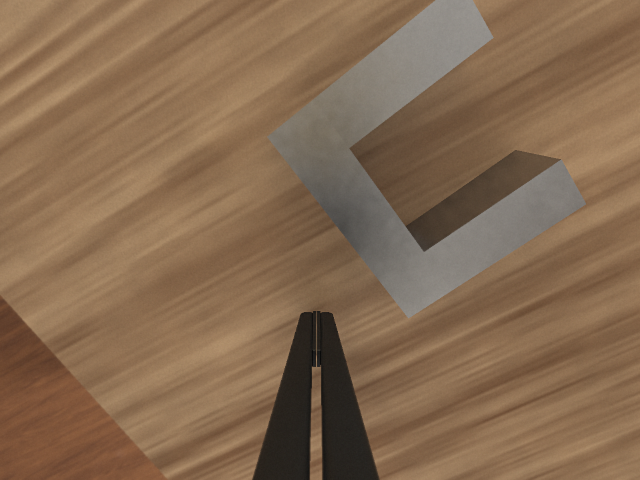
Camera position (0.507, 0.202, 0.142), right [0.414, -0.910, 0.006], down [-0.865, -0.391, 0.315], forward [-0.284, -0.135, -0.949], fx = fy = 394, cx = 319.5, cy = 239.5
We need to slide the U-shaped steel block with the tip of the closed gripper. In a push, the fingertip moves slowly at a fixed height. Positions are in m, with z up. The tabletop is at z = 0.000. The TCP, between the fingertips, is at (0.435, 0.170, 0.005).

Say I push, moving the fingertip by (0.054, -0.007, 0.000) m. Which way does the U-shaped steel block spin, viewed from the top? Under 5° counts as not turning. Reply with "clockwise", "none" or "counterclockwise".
counterclockwise

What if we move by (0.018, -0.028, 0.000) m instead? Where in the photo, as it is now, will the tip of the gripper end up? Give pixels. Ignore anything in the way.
(401, 306)

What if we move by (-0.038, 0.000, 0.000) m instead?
(279, 391)
